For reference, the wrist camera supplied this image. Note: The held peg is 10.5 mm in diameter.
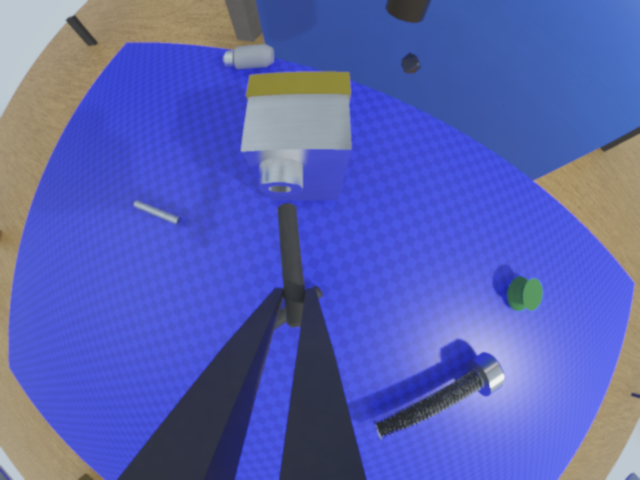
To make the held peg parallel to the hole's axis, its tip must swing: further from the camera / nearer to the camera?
Nearer
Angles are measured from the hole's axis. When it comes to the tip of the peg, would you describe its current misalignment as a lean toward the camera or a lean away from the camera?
Away
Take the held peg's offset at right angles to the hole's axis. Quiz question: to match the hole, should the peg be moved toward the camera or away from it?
Toward it
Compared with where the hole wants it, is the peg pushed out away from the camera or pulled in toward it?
Pushed out
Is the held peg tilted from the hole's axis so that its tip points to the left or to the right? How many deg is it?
5° left
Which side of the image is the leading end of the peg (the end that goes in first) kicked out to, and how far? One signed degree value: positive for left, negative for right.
5°
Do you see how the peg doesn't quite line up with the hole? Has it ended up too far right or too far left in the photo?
It's ended up too far right.
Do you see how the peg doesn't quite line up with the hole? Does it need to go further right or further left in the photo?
It needs to go further left.
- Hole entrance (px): [280, 189]
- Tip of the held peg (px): [286, 205]
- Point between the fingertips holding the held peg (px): [295, 290]
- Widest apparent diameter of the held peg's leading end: 13 px
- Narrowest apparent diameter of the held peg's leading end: 6 px
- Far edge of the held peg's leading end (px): [286, 208]
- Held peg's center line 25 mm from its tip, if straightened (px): [285, 252]
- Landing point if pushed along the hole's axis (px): [287, 192]
